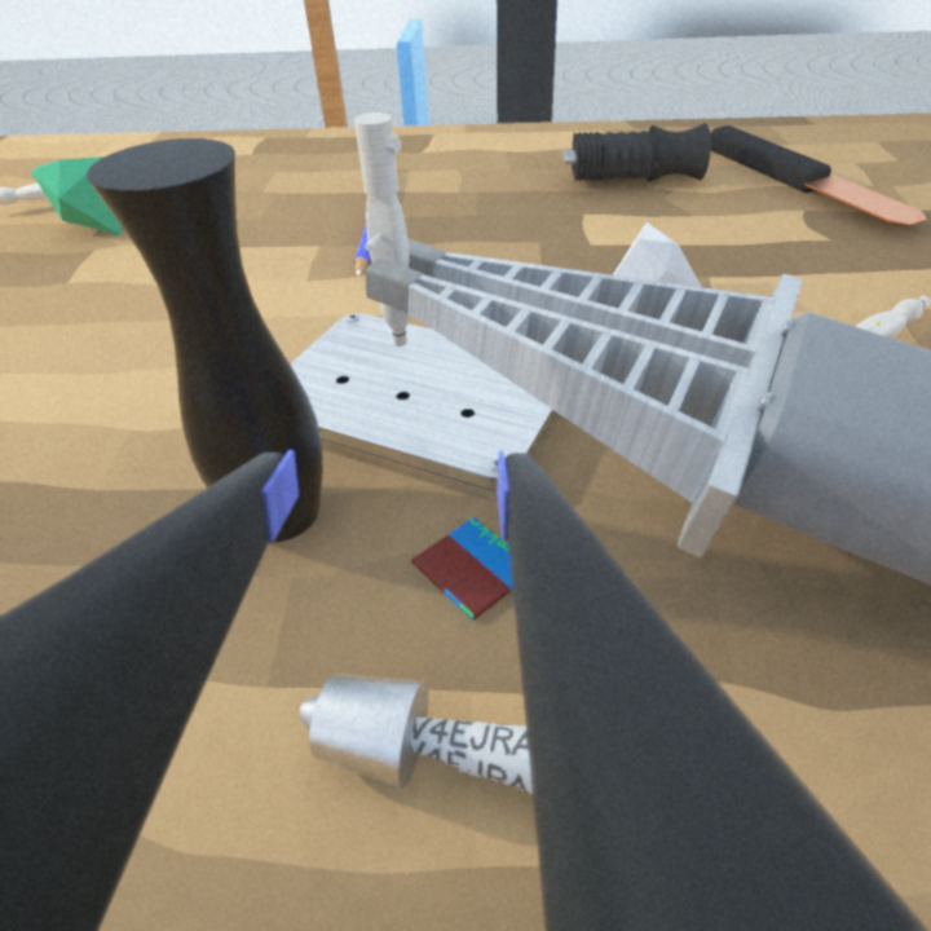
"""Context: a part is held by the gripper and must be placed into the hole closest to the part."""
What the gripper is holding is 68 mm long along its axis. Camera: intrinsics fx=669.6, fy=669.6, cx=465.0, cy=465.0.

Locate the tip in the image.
(400, 342)
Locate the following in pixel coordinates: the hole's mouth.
(403, 395)
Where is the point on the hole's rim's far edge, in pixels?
(402, 391)
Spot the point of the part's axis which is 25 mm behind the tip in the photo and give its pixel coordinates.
(391, 272)
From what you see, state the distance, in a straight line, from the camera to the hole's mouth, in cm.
24.0 cm
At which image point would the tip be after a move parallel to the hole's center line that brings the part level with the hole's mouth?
(407, 400)
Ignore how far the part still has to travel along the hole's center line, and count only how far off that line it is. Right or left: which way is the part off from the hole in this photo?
It's off to the right.
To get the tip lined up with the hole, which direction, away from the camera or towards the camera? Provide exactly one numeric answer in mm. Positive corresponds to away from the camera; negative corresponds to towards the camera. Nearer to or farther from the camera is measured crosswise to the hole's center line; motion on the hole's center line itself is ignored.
3
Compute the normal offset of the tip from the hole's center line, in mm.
4
